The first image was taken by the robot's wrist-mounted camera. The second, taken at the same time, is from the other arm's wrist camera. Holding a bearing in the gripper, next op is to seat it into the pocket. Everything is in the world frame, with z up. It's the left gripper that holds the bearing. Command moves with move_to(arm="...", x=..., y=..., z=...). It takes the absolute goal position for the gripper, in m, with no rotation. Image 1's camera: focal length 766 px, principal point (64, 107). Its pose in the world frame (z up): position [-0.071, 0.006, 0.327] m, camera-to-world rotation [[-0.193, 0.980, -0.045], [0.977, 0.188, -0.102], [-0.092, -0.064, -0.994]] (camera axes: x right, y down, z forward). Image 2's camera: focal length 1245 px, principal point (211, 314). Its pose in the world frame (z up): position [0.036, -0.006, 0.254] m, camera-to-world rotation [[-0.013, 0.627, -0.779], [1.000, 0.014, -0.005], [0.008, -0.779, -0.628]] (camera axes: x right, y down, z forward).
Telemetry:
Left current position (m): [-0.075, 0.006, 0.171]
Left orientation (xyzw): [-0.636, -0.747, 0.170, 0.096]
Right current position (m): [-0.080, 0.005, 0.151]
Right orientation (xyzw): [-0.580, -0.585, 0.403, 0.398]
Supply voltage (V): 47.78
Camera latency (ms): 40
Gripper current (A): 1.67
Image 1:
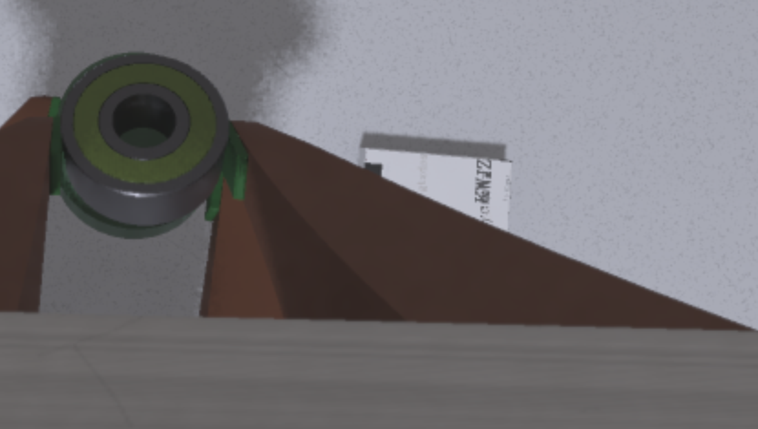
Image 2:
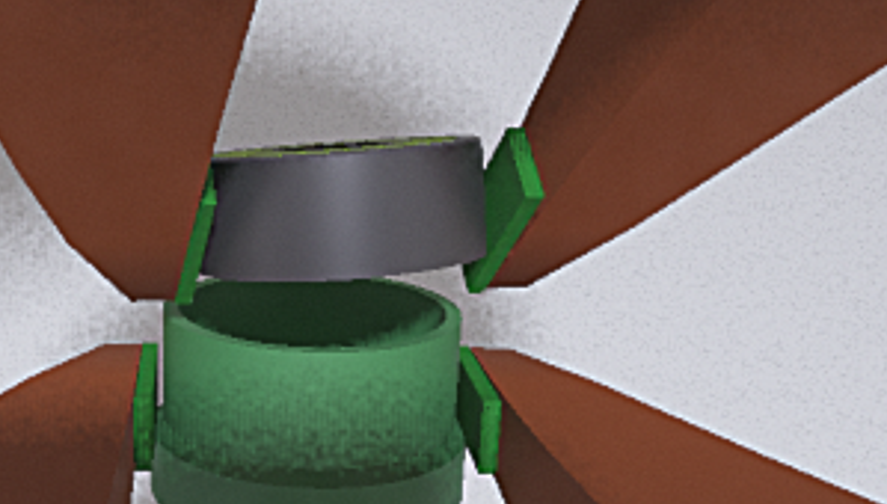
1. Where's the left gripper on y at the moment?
0.006
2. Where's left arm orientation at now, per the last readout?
[-0.636, -0.747, 0.170, 0.096]
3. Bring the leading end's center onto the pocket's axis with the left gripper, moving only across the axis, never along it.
move_to(arm="left", x=-0.084, y=0.004, z=0.167)
